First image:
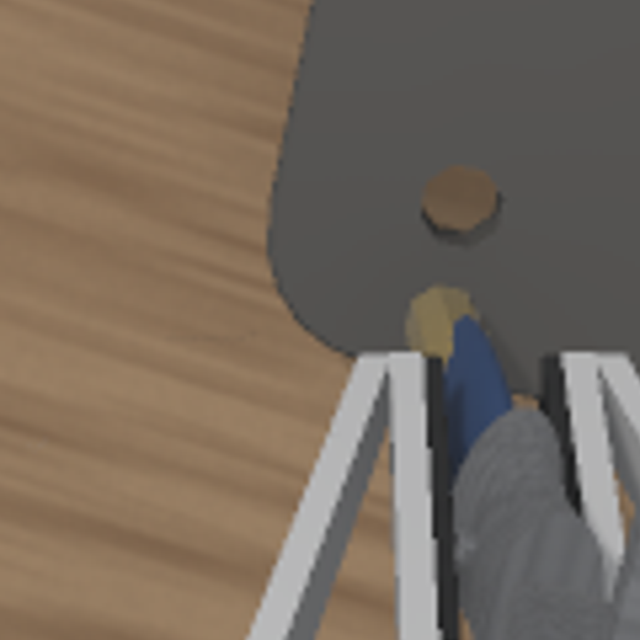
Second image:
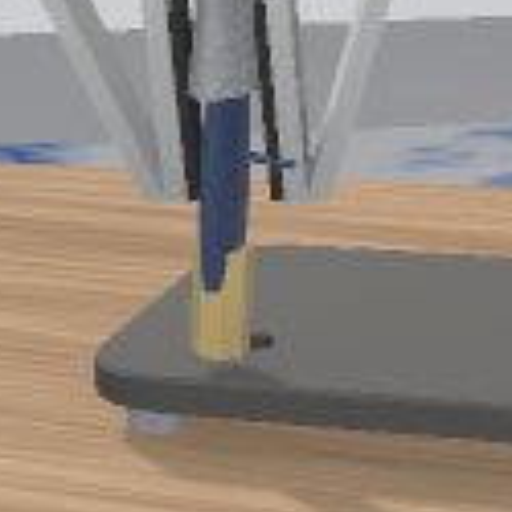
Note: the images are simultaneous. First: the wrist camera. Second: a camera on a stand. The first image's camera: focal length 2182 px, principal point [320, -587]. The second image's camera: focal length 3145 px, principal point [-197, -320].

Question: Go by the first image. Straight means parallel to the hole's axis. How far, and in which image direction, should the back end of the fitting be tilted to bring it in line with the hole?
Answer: 4.4° to the left

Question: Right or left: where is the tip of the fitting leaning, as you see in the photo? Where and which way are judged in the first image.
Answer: left

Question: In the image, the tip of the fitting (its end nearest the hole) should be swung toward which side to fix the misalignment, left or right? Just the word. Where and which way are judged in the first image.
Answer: right

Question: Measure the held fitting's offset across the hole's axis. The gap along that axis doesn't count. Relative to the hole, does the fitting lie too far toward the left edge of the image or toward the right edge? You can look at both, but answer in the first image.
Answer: It lies too far toward the left edge.

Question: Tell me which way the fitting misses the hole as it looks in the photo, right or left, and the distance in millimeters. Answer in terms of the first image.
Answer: Left, 2.3 millimeters

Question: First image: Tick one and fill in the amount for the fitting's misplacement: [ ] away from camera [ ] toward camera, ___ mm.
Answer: Away from camera, 6.1 mm

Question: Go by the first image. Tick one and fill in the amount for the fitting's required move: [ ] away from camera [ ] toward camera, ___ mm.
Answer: Toward camera, 6.1 mm

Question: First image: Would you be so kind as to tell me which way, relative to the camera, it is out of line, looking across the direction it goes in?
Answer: Away from the camera

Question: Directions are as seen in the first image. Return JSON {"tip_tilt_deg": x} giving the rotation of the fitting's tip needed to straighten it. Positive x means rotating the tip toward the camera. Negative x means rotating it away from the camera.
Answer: {"tip_tilt_deg": -3.5}

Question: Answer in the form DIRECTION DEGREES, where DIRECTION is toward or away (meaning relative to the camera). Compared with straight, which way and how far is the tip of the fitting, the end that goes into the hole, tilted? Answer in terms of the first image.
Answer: toward 3.5

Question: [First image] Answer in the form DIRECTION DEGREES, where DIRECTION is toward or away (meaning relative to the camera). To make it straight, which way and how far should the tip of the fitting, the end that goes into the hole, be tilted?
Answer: away 3.5
